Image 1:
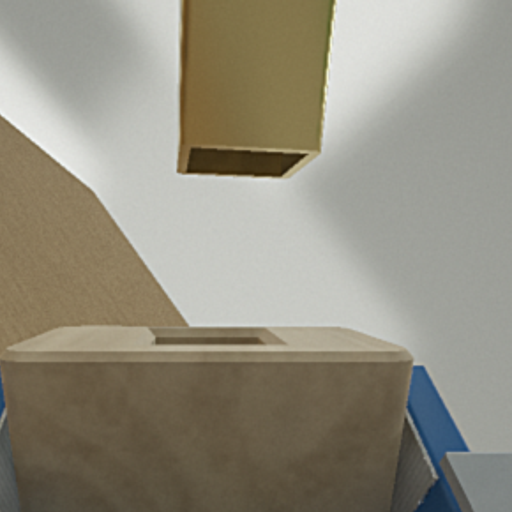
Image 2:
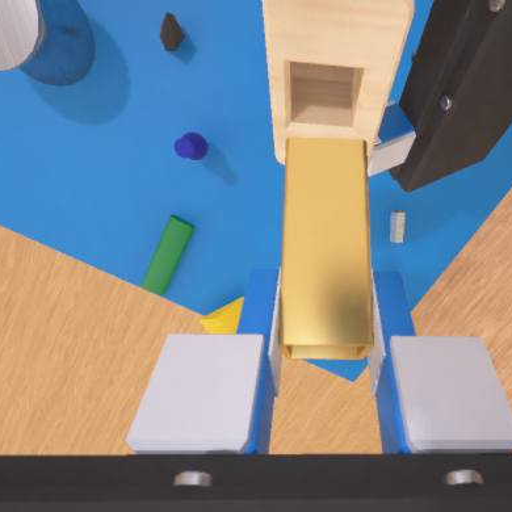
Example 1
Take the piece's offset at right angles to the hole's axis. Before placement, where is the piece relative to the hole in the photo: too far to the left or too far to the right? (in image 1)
It's too far to the right.
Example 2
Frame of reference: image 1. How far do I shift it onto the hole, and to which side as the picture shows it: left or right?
5 mm to the left
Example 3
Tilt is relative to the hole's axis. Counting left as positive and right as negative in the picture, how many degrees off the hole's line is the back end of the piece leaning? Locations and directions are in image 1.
-2°
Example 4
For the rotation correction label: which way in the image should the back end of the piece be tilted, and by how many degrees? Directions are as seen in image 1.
Left, 2°
